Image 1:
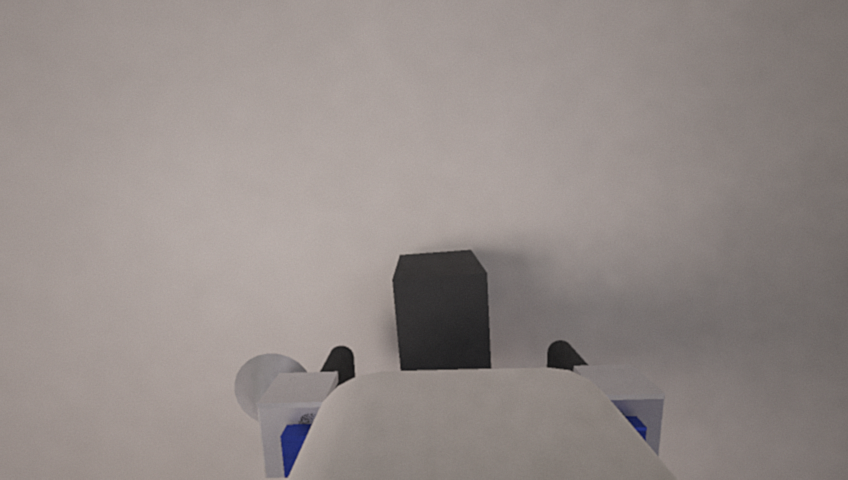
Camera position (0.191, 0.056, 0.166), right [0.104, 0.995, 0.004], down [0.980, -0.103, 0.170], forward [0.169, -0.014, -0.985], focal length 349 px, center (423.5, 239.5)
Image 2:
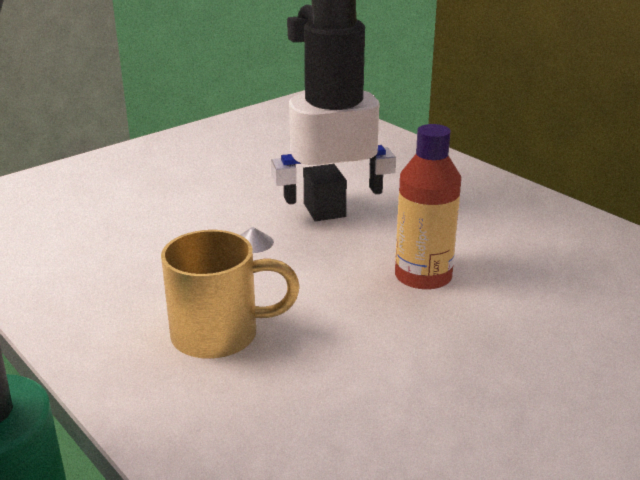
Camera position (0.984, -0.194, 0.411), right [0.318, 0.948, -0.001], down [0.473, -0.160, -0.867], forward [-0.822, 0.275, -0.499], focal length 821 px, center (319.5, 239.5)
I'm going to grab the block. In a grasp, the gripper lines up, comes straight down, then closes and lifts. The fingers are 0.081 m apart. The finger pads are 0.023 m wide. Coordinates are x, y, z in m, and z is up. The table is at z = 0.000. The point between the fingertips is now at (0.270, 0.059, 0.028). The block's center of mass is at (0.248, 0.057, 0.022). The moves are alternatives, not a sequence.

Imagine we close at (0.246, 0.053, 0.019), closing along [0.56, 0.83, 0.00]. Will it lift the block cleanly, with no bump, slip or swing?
Yes.

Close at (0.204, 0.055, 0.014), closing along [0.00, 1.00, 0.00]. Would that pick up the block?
No.

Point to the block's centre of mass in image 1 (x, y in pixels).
(440, 310)

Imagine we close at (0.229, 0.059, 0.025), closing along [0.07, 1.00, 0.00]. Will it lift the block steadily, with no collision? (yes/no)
yes

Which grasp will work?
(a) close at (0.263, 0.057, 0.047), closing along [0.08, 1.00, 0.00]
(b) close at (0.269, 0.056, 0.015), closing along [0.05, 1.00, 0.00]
(b)

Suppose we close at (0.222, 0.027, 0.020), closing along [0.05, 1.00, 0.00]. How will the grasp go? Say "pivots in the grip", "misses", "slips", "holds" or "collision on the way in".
collision on the way in

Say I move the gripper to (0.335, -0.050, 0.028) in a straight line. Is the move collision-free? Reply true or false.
true

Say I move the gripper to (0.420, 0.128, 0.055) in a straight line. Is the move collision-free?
No.

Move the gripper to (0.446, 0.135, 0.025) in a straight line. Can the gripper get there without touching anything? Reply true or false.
false
